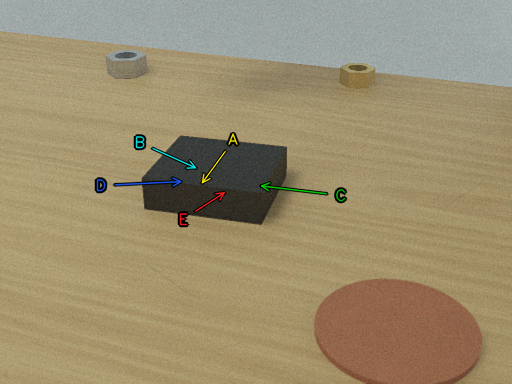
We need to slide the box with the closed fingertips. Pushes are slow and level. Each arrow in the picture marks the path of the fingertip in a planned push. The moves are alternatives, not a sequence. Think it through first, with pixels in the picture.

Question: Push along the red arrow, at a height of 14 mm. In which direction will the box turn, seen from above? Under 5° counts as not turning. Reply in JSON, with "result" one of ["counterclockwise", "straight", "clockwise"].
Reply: Center of mass: (218, 176)
Path: (195, 211) to (224, 192)
Looking along the push, its line passes 21 mm right of the center of mass.
Pushing on the right turns it counterclockwise.
Answer: {"result": "counterclockwise"}

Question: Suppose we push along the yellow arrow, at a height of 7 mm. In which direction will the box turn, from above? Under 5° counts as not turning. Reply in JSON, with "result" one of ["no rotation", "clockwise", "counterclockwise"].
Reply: Center of mass: (218, 176)
Path: (225, 151) to (202, 182)
Looking along the push, its line passes 12 mm right of the center of mass.
Pushing on the right turns it counterclockwise.
Answer: {"result": "counterclockwise"}
